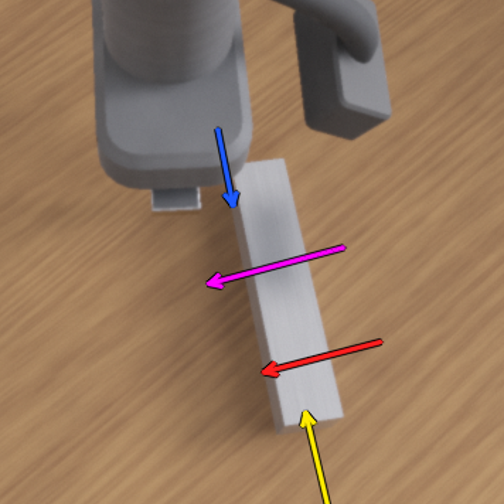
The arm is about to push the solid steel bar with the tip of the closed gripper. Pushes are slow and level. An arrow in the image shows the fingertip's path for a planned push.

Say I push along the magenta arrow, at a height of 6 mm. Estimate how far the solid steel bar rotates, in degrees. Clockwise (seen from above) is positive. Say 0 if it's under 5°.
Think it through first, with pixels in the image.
The push goes from (343, 247) to (208, 283).
In the image, it goes mostly left.
The center of mass is at (280, 292). Projected to the push's height, it's at (278, 296).
The push's line passes above the center of mass.
Pushing left, above the center of mass, turns it counterclockwise.
Answer: -41
